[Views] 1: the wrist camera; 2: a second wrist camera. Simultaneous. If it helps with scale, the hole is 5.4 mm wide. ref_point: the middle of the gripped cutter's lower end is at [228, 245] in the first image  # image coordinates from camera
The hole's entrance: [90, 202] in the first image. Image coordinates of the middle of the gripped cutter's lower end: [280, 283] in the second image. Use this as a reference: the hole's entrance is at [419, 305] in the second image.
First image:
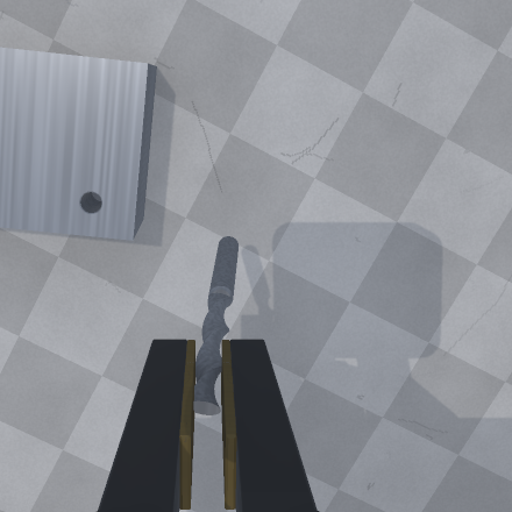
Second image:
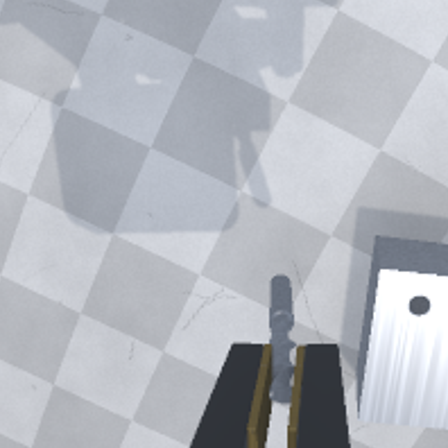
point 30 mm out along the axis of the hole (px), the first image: [65, 227]
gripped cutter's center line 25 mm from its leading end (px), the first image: [222, 286]
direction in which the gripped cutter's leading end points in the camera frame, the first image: [0.06, -0.29, 0.95]
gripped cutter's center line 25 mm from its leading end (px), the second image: [281, 314]
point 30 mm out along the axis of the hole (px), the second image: [432, 358]
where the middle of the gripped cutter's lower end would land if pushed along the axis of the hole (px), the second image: [282, 271]
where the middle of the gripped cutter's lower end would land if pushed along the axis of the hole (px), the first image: [227, 237]
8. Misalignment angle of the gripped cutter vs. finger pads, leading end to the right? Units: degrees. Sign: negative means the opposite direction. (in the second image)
-4.5
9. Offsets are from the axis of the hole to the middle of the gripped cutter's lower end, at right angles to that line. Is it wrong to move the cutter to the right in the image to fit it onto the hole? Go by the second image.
No
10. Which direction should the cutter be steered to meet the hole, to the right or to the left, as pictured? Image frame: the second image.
It should be steered to the right.
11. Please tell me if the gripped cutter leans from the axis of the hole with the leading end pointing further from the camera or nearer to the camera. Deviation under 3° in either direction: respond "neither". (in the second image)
further
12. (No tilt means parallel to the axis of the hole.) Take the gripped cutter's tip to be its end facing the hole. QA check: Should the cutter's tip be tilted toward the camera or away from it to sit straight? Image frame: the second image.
The tip should be tilted 6.2° toward the camera.
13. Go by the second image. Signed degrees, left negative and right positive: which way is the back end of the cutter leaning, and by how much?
+4.9°
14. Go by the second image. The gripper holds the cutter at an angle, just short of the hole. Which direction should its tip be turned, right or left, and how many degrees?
Right, 4.9 degrees
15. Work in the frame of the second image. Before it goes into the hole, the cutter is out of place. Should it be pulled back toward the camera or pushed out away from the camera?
Pushed out
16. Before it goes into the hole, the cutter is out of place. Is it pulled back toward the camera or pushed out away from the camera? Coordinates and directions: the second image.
Pulled back
